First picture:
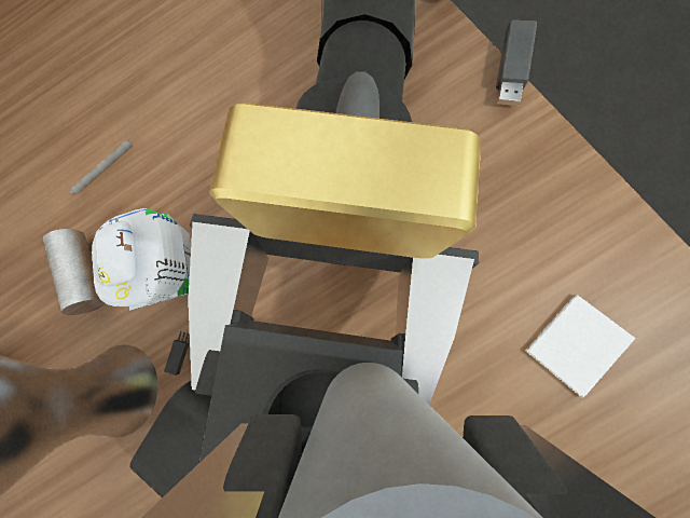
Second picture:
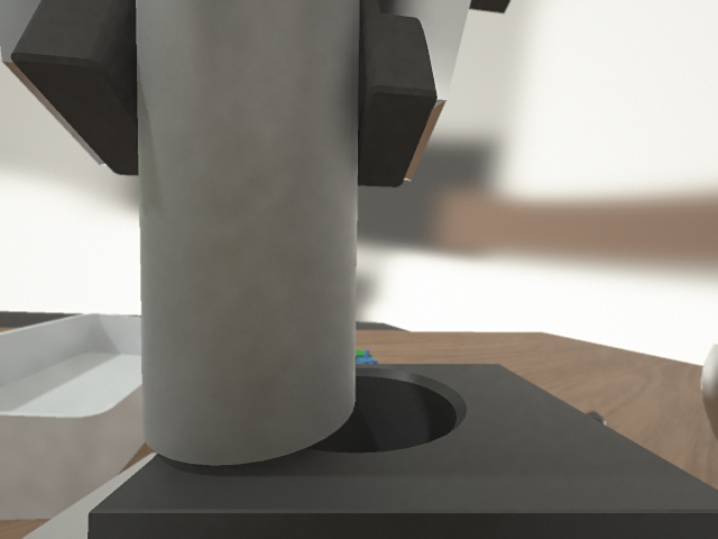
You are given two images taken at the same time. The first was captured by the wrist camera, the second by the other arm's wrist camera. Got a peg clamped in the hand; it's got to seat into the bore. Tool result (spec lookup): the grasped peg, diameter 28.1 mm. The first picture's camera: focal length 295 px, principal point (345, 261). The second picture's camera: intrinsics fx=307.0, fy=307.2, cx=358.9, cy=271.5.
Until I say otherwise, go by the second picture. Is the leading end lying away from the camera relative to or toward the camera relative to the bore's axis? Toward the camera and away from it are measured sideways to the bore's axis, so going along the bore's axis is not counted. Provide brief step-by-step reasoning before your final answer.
The second picture: leading end at (259, 401), bore at (357, 395)
The first picture: leading end at (368, 411), bore at (318, 430)
Let g be the gap along the axis, d the offset away from the second picture's camera, and s the offset to the right in the second picture
s ≈ -15.4 mm
In the second picture it looks -0.7 mm out along the axis: 0.94 g + 0.34 d + 0.05 s = -0.7
In the first picture it looks -8.4 mm out along the axis: 0.38 g + 0.89 d + 0.24 s = -8.4
Solving: g = 2.3 mm, d = -6.3 mm
=> toward
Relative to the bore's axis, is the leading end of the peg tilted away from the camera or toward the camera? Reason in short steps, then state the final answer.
If it were straight, the peg would be seen about 70° from end-on
It's seen about 66° from end-on
Its tail end leans 70 - 66 = 4° toward the camera, so its leading end points away from the camera
=> away
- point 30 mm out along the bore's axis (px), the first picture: (302, 493)
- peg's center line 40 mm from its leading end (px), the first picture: (383, 478)
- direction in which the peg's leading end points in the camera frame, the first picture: [0.02, 0.22, 0.98]
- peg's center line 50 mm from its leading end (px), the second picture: (259, 51)
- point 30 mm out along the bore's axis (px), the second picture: (357, 224)
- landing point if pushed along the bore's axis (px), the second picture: (259, 416)
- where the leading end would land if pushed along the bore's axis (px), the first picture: (368, 408)
